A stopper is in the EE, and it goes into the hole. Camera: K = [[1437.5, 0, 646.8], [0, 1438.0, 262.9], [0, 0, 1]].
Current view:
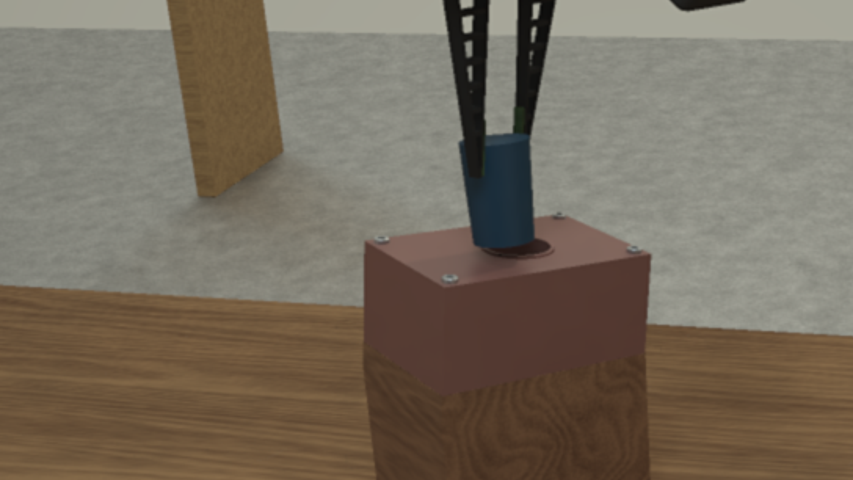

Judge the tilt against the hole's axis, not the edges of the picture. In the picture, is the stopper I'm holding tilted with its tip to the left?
No

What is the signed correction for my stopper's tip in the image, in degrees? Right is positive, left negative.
-7°

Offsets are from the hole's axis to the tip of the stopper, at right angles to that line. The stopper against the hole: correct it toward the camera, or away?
away

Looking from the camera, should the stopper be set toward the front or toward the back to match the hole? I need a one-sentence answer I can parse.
It should be set toward the back.

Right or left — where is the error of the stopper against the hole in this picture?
Left

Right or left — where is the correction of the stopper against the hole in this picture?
Right

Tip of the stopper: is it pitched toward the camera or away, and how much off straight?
Toward, 4°
